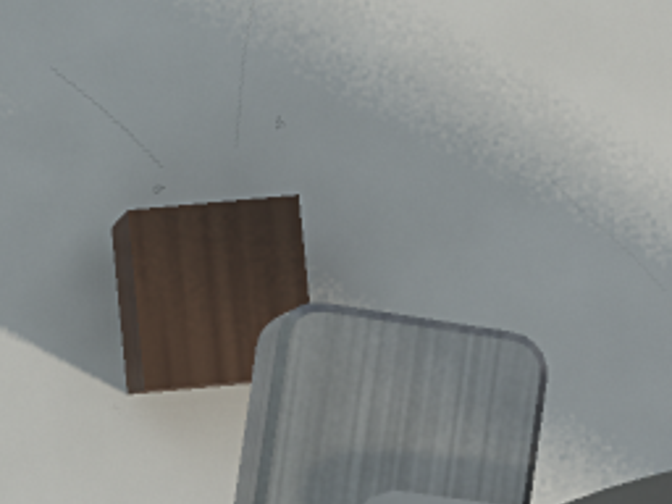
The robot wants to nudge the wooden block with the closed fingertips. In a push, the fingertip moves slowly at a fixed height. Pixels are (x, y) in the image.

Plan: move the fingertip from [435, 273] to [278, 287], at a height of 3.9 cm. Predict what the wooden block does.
It slides along with almost no turn.
